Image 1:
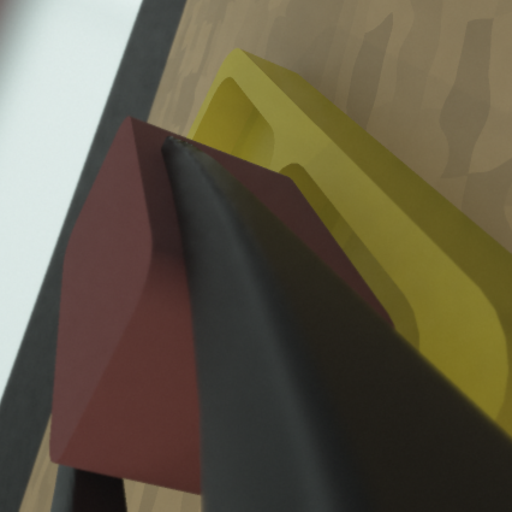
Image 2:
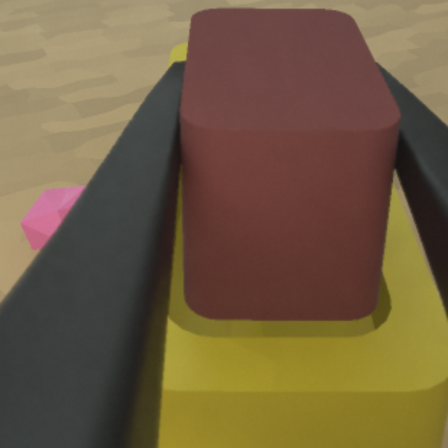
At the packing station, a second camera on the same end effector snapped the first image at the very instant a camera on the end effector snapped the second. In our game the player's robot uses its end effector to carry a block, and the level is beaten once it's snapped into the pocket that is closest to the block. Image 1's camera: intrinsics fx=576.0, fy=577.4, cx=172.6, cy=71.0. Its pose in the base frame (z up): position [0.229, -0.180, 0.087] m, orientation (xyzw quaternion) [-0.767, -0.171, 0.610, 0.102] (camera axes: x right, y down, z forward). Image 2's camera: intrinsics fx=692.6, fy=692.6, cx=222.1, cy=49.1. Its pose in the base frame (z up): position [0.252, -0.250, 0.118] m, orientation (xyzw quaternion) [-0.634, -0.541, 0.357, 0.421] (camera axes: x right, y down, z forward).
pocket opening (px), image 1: [291, 312]
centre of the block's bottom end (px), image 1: [286, 313]
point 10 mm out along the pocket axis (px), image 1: [246, 298]
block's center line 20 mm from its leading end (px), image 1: [192, 283]
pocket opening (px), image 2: [269, 225]
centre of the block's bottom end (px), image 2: [272, 222]
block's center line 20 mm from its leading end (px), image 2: [276, 141]
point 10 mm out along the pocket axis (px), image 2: [270, 186]
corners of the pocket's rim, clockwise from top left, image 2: [178, 148], [344, 149], [403, 337], [157, 337]
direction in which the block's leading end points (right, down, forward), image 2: [-0.01, 0.92, 0.39]
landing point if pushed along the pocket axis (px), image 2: [272, 230]
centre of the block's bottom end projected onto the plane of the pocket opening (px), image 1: [296, 316]
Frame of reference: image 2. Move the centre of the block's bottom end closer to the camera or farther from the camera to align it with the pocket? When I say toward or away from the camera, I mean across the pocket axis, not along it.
farther
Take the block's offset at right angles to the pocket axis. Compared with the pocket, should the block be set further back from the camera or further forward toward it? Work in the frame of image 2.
Further back
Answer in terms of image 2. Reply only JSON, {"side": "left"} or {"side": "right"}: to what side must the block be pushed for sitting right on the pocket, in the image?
{"side": "left"}
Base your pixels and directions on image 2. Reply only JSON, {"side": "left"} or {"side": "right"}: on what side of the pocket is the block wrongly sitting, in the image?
{"side": "right"}
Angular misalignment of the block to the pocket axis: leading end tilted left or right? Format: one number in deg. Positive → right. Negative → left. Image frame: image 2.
0
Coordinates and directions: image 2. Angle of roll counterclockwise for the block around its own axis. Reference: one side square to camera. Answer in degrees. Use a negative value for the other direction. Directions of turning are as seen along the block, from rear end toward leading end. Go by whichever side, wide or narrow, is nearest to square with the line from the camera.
+5
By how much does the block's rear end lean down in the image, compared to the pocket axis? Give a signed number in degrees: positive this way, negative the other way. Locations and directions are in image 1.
0
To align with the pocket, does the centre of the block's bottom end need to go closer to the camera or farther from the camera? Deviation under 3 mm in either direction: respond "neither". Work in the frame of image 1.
neither
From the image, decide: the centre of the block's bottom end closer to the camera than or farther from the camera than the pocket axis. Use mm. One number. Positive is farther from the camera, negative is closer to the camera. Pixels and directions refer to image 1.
-2
